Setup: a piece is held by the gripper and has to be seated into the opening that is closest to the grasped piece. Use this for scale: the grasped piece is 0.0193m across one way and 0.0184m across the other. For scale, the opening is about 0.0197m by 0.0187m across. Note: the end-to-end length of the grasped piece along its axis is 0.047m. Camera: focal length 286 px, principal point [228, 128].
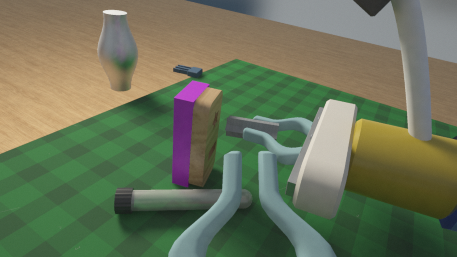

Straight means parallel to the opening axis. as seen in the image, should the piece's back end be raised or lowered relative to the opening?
it should be lowered.
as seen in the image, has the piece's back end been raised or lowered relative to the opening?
it's been raised.
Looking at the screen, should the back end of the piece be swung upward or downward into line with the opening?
downward
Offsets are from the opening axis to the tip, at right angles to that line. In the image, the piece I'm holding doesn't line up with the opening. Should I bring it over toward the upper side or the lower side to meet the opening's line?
upper
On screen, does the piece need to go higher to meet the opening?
Yes
